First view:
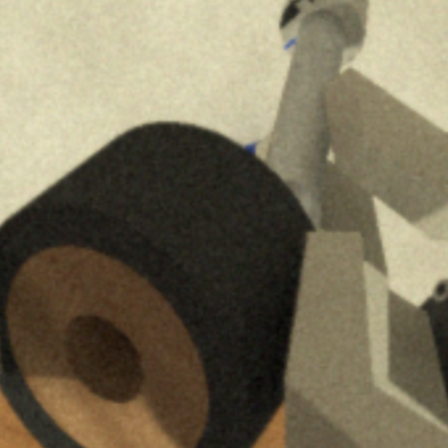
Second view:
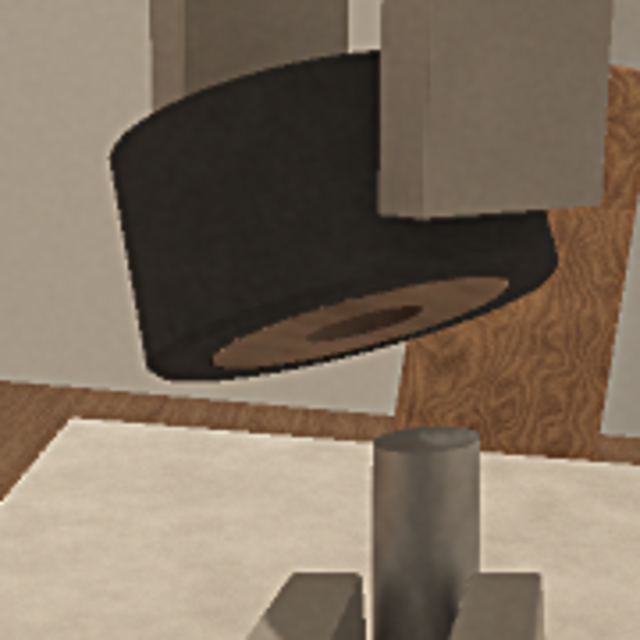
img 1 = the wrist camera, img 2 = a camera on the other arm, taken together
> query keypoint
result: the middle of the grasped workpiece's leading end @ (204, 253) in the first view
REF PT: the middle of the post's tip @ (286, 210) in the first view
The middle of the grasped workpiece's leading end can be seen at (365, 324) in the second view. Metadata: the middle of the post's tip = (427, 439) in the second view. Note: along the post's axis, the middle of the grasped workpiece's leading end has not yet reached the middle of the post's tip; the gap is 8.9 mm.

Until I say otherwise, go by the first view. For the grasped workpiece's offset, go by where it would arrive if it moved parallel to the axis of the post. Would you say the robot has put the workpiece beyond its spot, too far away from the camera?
Yes
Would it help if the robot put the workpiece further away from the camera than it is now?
No
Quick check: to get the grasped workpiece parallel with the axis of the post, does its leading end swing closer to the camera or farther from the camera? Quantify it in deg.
farther, 7 deg
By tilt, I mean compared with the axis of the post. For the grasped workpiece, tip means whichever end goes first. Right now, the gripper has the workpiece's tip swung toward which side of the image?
Right
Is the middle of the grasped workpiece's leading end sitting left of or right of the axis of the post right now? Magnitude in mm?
left, 9 mm
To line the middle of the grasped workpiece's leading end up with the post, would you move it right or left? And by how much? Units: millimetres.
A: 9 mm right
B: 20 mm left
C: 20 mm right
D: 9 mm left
A
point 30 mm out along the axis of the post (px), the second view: (428, 94)
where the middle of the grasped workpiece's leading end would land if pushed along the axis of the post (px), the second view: (364, 422)
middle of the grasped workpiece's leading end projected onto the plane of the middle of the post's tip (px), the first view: (217, 212)
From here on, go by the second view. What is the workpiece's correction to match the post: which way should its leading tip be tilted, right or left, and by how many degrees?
Left, 13 degrees
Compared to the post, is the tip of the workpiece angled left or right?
Right.
